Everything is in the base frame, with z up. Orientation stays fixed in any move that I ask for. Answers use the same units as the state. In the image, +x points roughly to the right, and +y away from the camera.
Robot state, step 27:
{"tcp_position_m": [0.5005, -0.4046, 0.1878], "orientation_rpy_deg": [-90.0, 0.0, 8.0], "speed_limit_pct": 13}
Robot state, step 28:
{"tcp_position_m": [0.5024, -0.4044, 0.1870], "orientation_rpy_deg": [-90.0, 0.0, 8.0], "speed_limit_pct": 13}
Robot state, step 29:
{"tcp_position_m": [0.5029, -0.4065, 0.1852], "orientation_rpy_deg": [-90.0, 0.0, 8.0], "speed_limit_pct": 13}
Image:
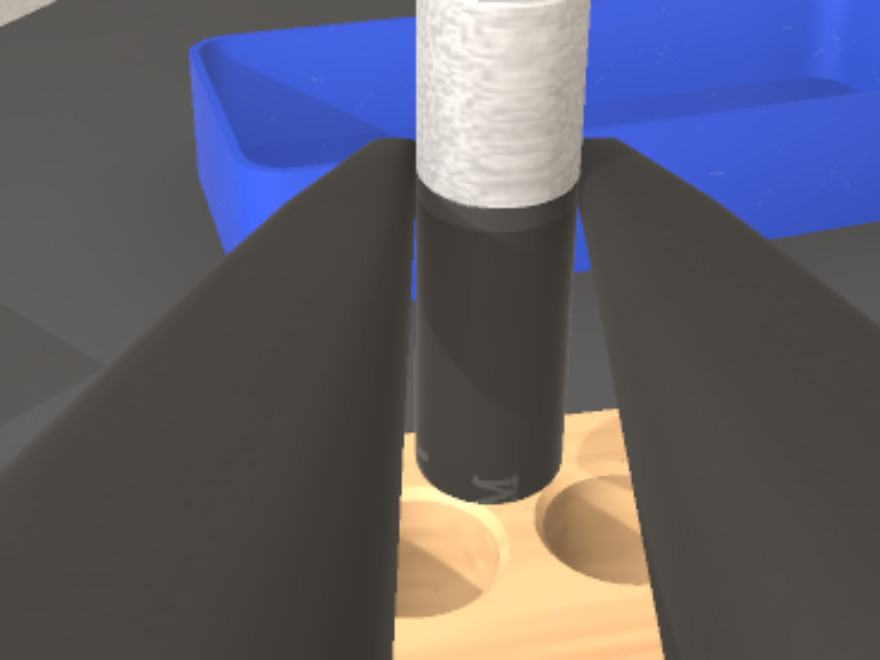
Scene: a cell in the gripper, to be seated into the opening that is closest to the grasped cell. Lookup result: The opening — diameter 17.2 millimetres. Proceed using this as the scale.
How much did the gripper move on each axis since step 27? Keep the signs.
[0.0024, -0.0019, -0.0026]

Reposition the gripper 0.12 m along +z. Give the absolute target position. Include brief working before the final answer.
Now at [0.5029, -0.4065, 0.1852]
Move by [0.0000, 0.0000, 0.1200]
x: 0.5029 + 0.0000 = 0.5029
y: -0.4065 + 0.0000 = -0.4065
z: 0.1852 + 0.1200 = 0.3052
=> [0.5029, -0.4065, 0.3052]
